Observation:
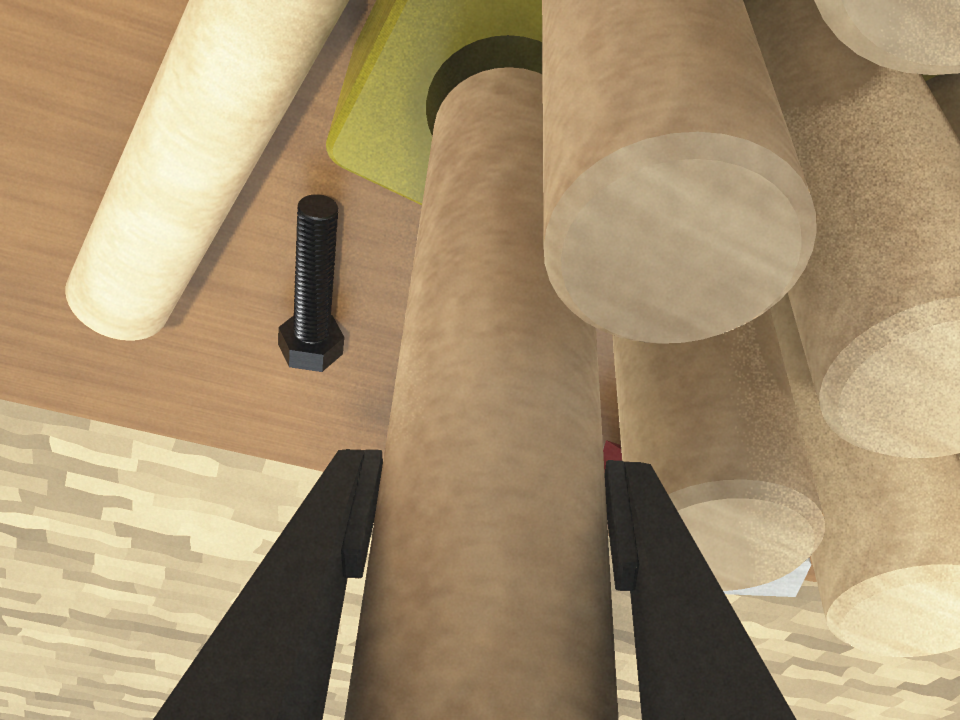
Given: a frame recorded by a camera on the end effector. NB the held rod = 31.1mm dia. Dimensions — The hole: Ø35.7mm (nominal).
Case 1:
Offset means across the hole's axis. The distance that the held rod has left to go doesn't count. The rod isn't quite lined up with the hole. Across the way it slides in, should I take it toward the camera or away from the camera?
away
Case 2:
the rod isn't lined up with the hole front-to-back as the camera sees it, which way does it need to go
back, away from the camera
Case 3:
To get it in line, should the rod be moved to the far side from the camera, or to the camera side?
To the far side from the camera, 2 mm.
